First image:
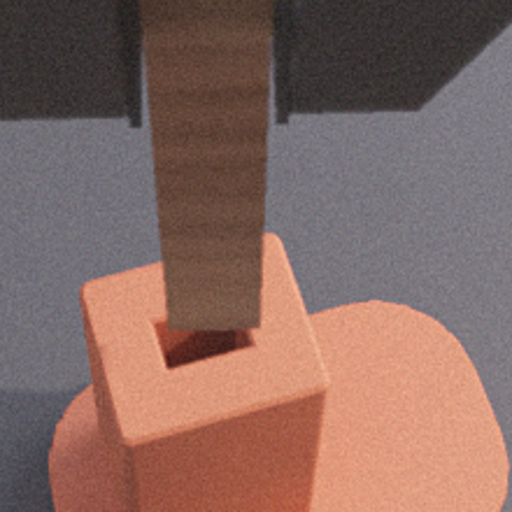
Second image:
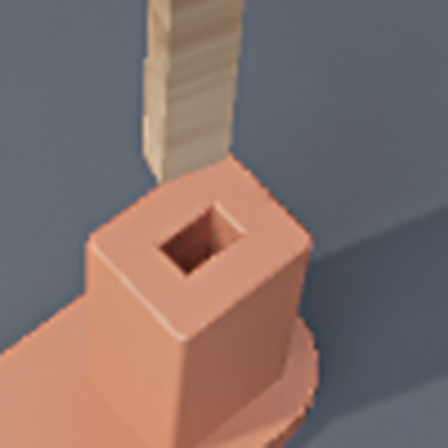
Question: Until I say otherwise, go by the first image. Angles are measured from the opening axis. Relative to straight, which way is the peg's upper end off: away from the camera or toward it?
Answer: Its upper end is off toward the camera.

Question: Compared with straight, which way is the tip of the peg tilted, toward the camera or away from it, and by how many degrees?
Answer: Away from the camera, 3°

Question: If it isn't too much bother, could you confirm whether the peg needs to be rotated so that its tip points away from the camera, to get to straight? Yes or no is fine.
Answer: No

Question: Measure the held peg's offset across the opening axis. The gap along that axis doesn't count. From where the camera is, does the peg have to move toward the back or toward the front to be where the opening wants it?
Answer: back

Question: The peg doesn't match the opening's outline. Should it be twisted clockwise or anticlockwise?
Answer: anticlockwise

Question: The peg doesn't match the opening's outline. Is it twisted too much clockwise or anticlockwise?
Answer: clockwise

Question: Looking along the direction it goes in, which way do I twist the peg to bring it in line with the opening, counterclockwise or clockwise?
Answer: Twist it 15° counterclockwise.

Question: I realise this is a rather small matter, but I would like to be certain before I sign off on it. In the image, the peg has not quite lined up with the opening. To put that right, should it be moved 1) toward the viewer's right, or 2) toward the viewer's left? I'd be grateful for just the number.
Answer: 2
